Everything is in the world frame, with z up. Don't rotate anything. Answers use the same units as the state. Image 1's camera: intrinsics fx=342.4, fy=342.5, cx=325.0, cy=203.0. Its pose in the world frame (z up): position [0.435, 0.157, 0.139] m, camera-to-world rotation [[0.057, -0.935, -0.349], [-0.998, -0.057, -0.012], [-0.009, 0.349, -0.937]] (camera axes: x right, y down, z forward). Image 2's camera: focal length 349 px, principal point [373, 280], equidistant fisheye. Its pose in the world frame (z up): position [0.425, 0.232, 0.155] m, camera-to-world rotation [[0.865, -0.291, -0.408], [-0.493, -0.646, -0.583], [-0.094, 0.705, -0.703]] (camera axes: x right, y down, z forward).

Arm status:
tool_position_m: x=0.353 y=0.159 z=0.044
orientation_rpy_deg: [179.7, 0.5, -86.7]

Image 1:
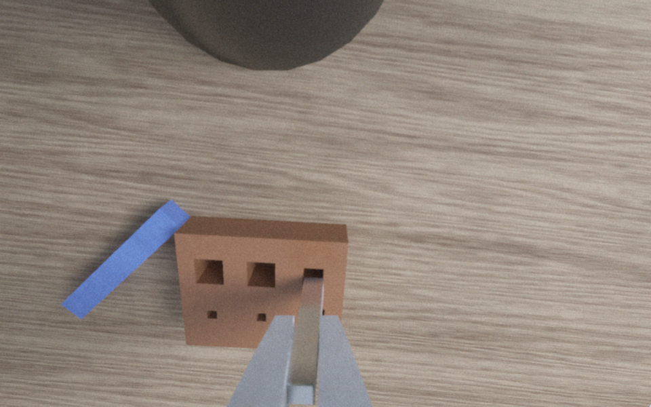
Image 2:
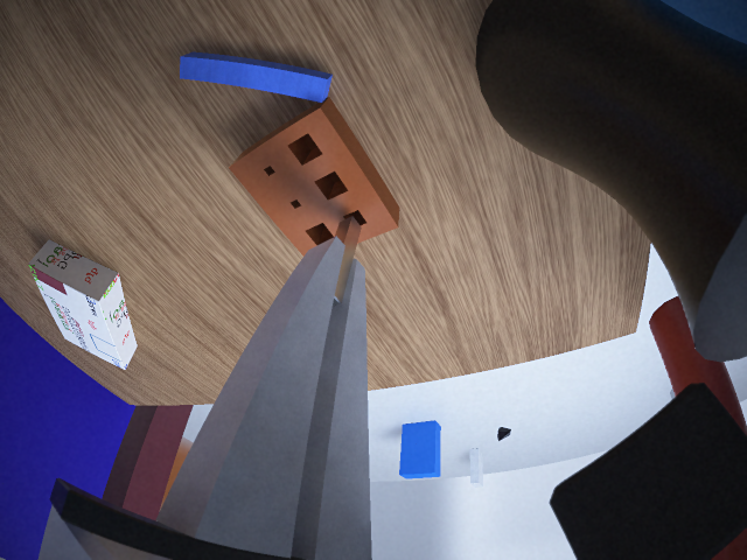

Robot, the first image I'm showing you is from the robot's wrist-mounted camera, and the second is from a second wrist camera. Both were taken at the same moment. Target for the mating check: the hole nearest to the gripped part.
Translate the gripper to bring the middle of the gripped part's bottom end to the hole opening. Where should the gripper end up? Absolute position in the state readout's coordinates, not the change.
x=0.356 y=0.160 z=0.043
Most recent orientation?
[179.7, 0.5, -86.7]
